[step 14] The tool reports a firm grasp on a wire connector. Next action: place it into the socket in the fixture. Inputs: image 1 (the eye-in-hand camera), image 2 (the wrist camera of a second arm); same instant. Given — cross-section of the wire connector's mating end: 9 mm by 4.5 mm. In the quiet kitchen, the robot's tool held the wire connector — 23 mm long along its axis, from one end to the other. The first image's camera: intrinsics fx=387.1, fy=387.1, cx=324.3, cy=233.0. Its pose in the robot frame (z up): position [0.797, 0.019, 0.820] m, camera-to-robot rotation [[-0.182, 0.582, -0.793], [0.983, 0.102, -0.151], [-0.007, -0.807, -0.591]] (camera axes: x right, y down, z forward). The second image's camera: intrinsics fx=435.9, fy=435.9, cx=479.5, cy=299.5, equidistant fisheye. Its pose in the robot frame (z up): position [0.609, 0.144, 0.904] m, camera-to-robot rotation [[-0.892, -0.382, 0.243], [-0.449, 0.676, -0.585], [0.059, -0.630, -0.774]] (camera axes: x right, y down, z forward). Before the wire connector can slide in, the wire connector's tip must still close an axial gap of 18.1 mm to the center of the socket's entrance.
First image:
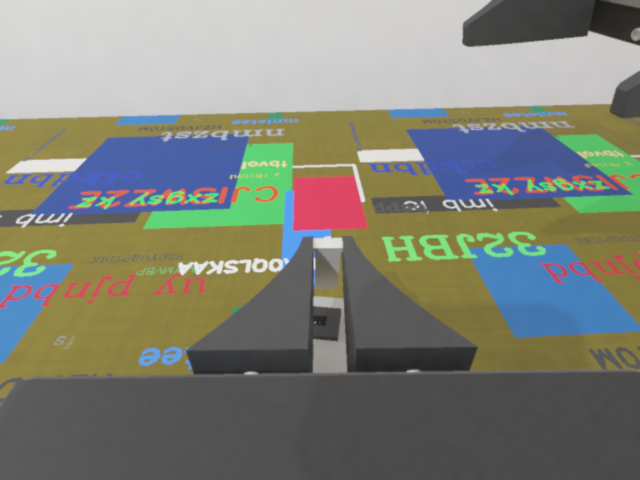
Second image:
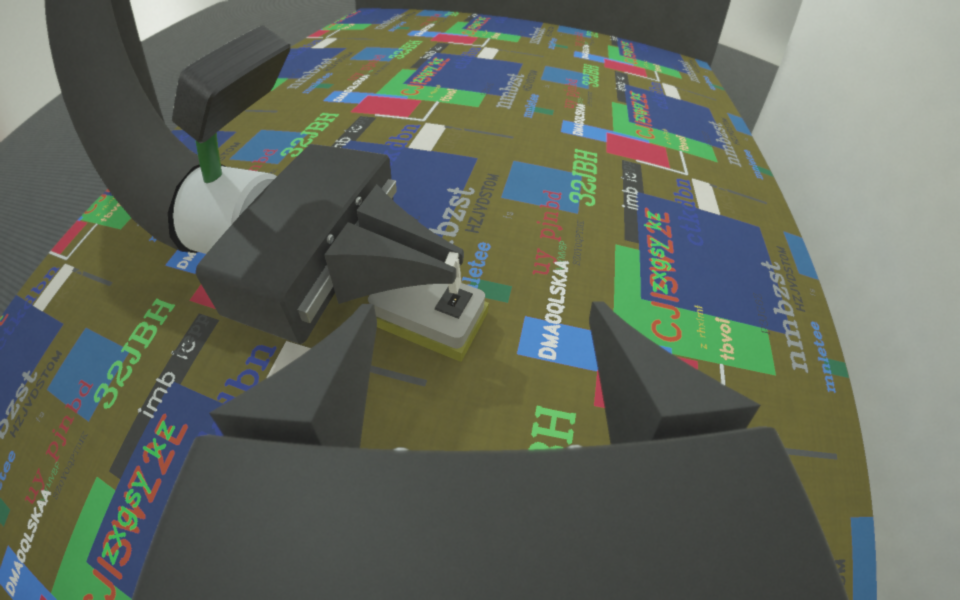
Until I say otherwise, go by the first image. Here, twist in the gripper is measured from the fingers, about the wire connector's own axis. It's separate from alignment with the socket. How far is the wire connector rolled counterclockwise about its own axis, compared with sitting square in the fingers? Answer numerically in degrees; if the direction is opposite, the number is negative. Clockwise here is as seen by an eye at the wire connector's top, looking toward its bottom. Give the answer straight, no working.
2
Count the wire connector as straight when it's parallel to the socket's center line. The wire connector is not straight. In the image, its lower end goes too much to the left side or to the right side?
left
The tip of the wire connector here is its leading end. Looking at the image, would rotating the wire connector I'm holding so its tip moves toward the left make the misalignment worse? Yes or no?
Yes
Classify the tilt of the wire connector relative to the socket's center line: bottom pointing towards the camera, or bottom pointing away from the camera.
away
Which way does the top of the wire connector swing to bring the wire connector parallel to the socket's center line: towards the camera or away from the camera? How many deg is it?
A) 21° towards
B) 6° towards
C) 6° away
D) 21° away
C
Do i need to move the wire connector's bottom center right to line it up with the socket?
no
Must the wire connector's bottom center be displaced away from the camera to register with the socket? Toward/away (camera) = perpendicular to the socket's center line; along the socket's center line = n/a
no
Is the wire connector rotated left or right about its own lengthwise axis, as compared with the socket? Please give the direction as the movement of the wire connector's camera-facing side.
right
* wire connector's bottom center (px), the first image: (326, 284)
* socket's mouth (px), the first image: (315, 320)
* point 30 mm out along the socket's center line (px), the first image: (313, 266)
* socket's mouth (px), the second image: (453, 300)
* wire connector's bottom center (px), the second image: (455, 287)
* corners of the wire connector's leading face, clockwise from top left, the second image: (454, 281), (461, 282), (457, 293), (449, 292)
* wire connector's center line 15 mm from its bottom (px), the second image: (452, 269)
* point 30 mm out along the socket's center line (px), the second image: (454, 266)
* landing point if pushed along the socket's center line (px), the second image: (455, 306)
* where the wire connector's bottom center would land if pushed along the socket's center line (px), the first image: (326, 315)
